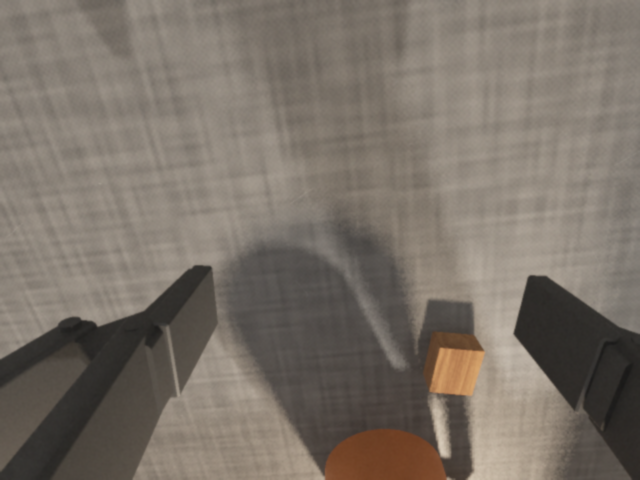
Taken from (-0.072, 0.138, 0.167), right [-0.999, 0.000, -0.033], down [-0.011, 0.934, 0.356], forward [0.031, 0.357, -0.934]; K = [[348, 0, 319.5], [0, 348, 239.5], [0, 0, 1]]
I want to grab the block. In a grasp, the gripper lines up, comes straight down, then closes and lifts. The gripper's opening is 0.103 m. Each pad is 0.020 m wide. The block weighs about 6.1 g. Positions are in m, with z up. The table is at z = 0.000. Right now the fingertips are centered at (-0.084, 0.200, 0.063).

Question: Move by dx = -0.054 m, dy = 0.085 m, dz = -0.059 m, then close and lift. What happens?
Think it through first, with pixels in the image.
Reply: Open fingertips: (354, 373) and (533, 380)
Their height above the table: 0.004 m
Way in: clear.
The fingers overlap it by 0.010 m from their tips.
Width at the pads: 0.023 m
Once gripped, the pads press on it head-on.
Weight: about 6.1 g
Center of mass: (452, 363), 0.010 m horizontally from the middle of where it's gripped
The pads can hold that.
Answer: It's held firmly, and lifts cleanly.

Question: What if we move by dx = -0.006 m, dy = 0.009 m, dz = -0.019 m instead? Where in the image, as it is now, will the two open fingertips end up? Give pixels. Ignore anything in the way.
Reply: (247, 290) and (506, 299)

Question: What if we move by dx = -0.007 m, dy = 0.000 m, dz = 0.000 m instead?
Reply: (235, 295) and (540, 305)
